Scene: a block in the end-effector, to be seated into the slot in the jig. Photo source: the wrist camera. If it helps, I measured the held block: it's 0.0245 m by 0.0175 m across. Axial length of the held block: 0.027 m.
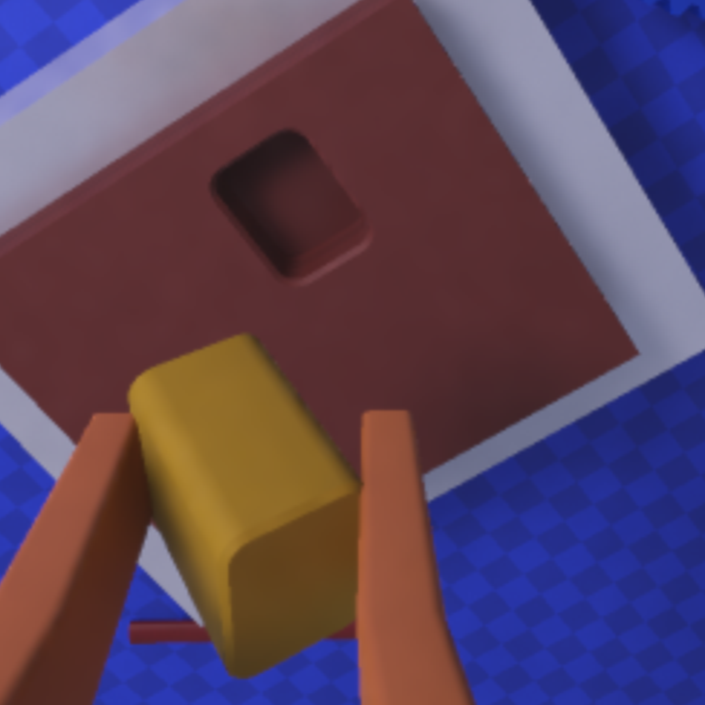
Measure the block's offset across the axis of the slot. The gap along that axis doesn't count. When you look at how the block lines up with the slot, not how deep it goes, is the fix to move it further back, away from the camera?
No

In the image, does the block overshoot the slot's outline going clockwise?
Yes.

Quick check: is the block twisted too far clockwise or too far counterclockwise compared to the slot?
clockwise

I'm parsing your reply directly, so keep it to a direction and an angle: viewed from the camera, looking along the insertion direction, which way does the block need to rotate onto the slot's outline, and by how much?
counterclockwise 31°

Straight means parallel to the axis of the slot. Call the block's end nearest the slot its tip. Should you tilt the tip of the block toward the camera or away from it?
away

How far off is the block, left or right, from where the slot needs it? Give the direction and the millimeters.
13 mm left

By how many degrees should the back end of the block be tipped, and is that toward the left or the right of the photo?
27°, toward the left.

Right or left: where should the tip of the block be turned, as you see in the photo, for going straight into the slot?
right

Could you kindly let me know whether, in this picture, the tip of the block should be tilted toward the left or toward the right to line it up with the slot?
The tip should be tilted toward the right.
